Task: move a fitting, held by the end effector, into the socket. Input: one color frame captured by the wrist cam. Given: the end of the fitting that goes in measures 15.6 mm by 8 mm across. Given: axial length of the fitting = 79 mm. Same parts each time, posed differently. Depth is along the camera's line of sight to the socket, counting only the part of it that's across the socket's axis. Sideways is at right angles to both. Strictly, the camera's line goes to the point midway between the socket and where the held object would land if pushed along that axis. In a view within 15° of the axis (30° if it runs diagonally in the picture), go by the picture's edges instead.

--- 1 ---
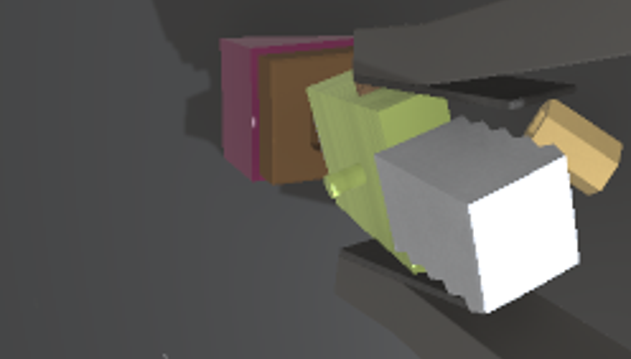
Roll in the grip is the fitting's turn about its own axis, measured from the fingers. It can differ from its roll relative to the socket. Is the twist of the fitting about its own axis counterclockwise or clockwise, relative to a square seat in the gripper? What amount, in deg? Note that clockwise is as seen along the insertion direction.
counterclockwise, 18°

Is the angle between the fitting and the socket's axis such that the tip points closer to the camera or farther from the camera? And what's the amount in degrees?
farther, 3°

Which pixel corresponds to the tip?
(333, 131)

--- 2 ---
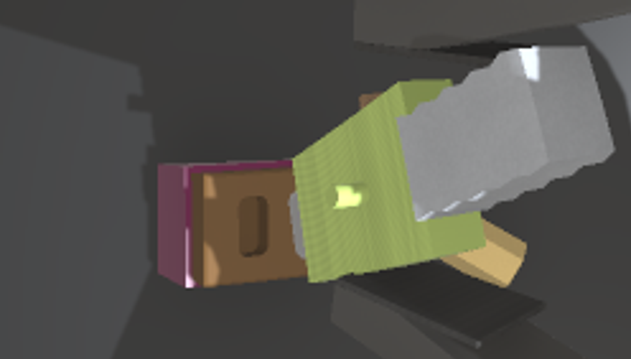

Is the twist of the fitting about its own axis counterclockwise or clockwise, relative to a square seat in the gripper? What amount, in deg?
clockwise, 3°

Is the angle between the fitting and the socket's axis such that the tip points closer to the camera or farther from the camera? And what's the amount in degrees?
closer, 1°

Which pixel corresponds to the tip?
(306, 224)
